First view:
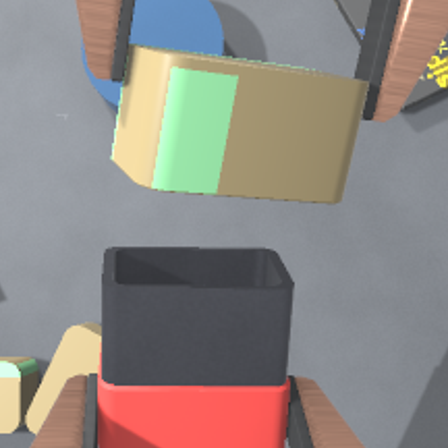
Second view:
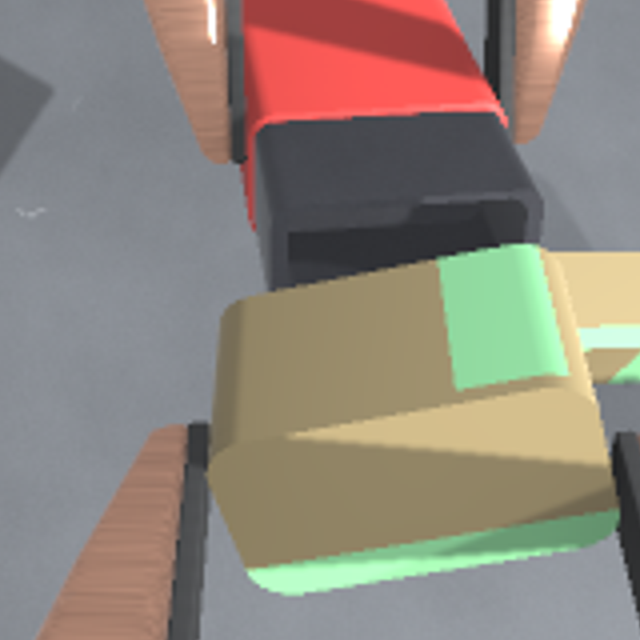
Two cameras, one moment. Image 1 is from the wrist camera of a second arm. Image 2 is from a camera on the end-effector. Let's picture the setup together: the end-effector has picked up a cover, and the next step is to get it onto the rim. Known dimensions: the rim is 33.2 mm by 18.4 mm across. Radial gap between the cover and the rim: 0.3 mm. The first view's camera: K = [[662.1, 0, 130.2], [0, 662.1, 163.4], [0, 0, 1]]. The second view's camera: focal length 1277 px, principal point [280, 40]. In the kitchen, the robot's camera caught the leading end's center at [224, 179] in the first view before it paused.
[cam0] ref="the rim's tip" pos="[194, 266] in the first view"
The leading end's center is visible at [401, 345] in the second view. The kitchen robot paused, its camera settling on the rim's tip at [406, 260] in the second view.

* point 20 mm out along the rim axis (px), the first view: [198, 159]
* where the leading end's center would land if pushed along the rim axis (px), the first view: [219, 271]
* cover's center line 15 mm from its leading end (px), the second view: [410, 454]
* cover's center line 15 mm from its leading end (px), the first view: [240, 93]
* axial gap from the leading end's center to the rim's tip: 17.1 mm
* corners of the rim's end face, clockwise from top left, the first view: [104, 246], [274, 248], [297, 289], [100, 287]
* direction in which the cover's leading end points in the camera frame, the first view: [-0.15, 0.96, 0.22]
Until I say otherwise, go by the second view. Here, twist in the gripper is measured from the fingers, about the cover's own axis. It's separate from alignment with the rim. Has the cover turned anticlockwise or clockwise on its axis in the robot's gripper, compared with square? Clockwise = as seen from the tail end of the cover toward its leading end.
anticlockwise
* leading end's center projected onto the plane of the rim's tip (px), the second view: [371, 249]
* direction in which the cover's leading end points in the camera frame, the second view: [0.02, -0.51, 0.86]
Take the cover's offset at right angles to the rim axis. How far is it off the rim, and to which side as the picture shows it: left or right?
3.6 mm to the left
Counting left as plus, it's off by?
3.6 mm
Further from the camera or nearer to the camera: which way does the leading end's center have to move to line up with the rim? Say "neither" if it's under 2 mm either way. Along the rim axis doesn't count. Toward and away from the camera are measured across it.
further
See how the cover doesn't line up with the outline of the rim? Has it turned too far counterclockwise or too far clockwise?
counterclockwise
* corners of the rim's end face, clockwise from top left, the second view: [270, 207], [546, 188], [531, 309], [270, 329]
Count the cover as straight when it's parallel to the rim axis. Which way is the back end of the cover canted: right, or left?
It's canted left.
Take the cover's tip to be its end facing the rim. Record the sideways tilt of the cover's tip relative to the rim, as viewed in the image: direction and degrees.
Right, 8°
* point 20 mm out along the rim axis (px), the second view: [445, 375]
